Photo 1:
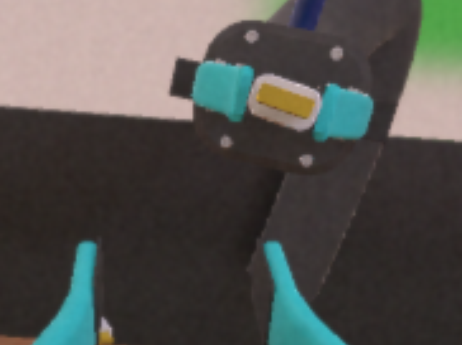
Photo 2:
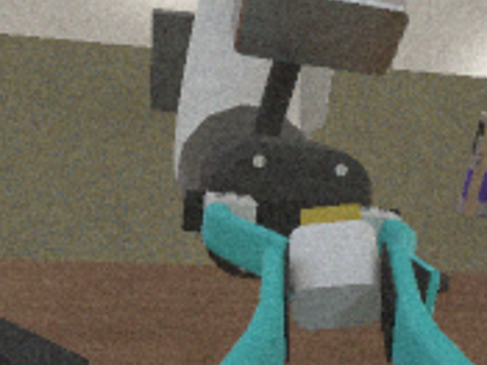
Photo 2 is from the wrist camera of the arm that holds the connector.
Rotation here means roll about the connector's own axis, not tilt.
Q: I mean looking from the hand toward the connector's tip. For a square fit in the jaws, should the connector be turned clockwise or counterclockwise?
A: Clockwise
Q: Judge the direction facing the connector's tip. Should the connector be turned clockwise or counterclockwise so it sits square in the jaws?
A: Counterclockwise
